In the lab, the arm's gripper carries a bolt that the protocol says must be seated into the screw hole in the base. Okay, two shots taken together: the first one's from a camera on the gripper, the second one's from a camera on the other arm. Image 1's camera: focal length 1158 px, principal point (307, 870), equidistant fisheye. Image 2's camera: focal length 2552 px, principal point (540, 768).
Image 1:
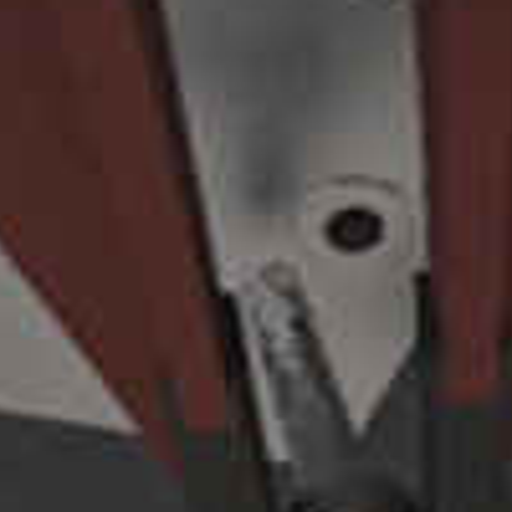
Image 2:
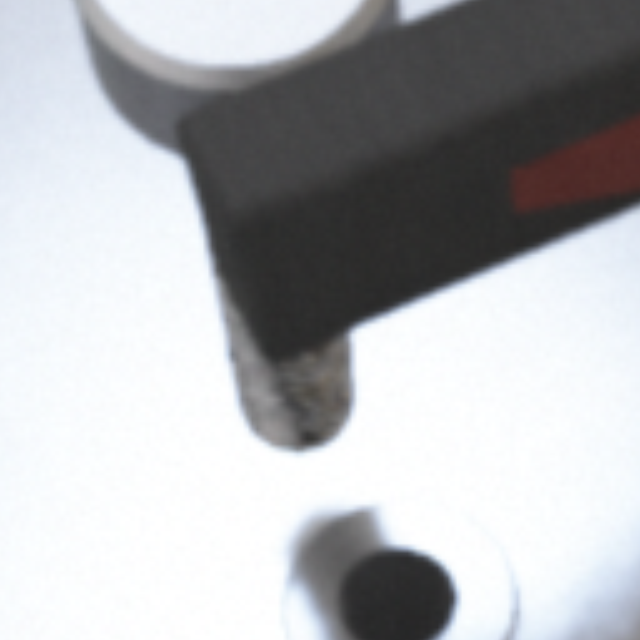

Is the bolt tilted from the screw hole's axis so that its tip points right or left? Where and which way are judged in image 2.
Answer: Left
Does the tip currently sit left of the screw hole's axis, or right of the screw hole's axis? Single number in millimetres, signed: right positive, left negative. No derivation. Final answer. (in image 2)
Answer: -3.6
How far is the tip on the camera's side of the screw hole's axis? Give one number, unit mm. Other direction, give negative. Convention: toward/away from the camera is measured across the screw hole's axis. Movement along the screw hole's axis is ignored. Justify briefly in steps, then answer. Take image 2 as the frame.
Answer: Image 2: tip at (297, 402), screw hole at (398, 599)
Image 1: tip at (270, 286), screw hole at (354, 229)
Let g be the gap along the axis, d the offset away from image 2's camera, and s the offset to the right in image 2
s ≈ -3.6 mm
In image 2 it looks 13.9 mm out along the axis: 0.46 g + 0.89 d + 0.02 s = 13.9
In image 1 it looks 5.7 mm out along the axis: 0.58 g - 0.22 d - 0.79 s = 5.7
Solving: g = 9.1 mm, d = 11.0 mm
=> -11.0
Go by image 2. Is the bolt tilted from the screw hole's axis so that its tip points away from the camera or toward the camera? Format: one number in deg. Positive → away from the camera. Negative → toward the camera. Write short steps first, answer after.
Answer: If it were straight, the bolt would be seen about 32° from end-on
It's seen about 24° from end-on
Its tail end leans 32 - 24 = 8° toward the camera, so its tip points away from the camera
=> 8
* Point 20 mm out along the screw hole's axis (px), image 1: (369, 322)
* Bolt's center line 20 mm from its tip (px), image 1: (302, 382)
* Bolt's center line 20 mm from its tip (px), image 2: (277, 258)
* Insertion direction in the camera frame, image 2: [0.04, 0.39, 0.92]
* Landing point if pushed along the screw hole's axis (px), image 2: (314, 472)
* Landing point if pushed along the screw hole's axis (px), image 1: (268, 245)
